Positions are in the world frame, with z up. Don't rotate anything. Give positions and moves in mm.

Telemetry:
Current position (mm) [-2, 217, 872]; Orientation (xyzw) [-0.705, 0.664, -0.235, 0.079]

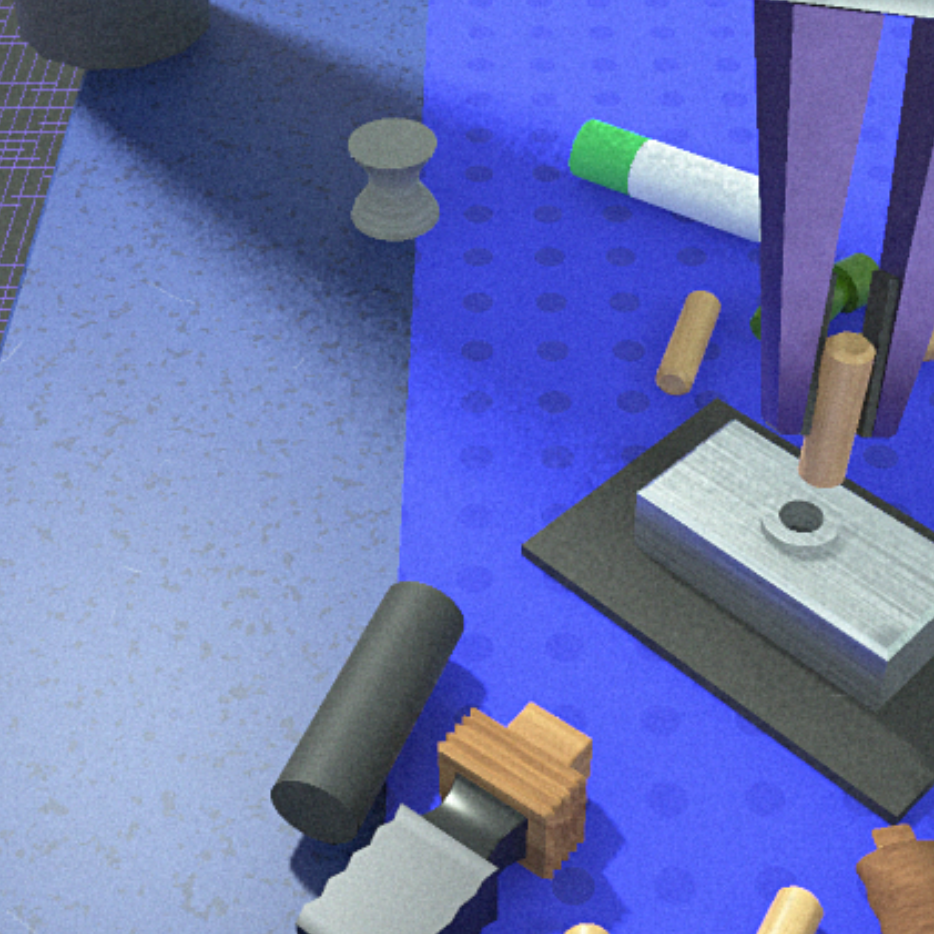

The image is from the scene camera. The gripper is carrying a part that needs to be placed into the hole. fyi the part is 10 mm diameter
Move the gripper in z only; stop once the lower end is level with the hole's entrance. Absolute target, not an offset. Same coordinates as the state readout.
[-2, 217, 844]
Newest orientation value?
[-0.705, 0.664, -0.235, 0.079]
